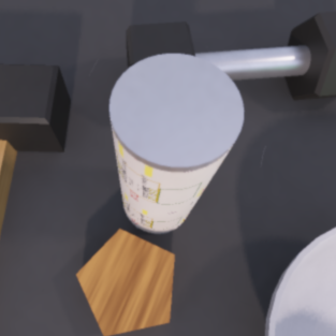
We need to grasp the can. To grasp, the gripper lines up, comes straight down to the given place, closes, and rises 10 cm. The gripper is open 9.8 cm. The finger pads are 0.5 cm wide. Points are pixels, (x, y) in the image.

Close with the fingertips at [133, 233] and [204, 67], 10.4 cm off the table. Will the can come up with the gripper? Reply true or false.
true
